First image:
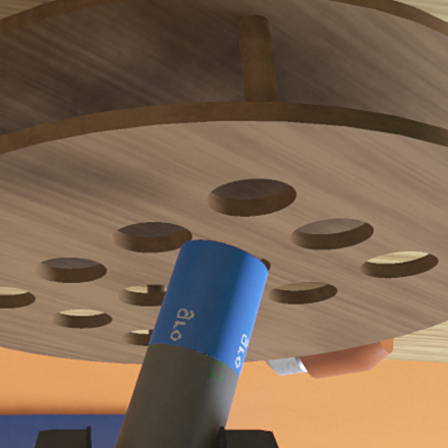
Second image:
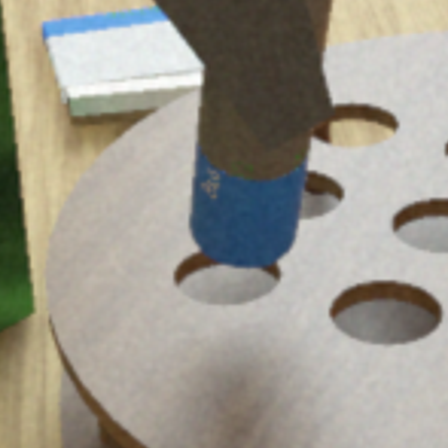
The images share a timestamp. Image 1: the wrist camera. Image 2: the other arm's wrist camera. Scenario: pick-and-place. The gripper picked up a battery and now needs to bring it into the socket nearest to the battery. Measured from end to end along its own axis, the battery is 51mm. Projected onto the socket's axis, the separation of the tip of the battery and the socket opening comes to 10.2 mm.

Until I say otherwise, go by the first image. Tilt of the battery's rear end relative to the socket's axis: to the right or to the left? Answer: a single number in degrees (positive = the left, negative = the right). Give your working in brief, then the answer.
Tip at [224, 259]
20 mm back along its center line: [188, 379]
If it were straight, that would be at [233, 386]
The difference has a component of 44.9 px to the left
At about 6.76 px/mm, that's 44.9 / 6.76 = 6.6 mm
Its rear end leans asin(6.6 / 20) = 19° that way, so its tip points to the right
Answer: 19
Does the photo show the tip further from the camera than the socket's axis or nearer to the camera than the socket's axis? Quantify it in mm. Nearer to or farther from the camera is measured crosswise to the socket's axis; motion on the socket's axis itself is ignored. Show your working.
The first image: tip at [224, 259], socket at [251, 198]
The second image: tip at [242, 227], socket at [227, 274]
Let g be the gap along the axis, d the offset away from the first image's camera, and s the offset to the right in the first image
s ≈ -5.1 mm
In the first image it looks 9.3 mm out along the axis: 0.91 g + 0.42 d + 0.01 s = 9.3
In the second image it looks 2.4 mm across the axis (right is positive): 0.9 d - 0.43 s = 2.4
Solving: g = 10.2 mm, d = 0.2 mm
Answer: further, 0.2 mm
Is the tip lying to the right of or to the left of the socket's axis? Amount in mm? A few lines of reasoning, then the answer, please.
Tip at [224, 259], socket at [251, 198]
Gap along the axis ≈ 10.2 mm
Pushed straight in, it lands at [219, 201]
Its miss has a component of 31.4 px to the left
Scale that way ≈ 6.13 px/mm
Offset = 31.4 / 6.13 = 5.1 mm
Answer: left, 5.1 mm
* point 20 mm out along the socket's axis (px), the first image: [262, 317]
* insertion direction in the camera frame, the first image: [0.00, -0.87, 0.48]
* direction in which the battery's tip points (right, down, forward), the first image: [0.33, -0.83, 0.44]
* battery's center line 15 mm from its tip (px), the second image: [252, 150]
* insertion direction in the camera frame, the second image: [0.07, 0.91, 0.42]
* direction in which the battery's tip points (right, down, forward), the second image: [-0.04, 0.73, 0.69]
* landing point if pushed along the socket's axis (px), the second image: [246, 292]
